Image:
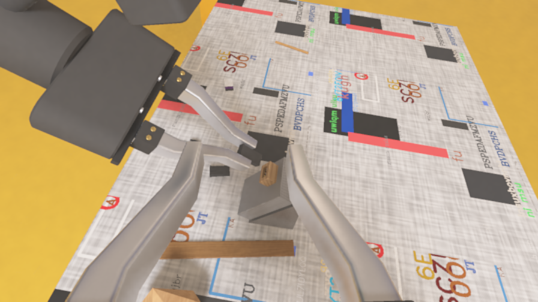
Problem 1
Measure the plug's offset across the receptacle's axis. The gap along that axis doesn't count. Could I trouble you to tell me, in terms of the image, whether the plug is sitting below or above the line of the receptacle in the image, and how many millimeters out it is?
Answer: Above, 7.4 mm
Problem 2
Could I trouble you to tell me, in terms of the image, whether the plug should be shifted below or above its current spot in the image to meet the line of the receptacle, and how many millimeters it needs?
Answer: Below, 7.4 mm
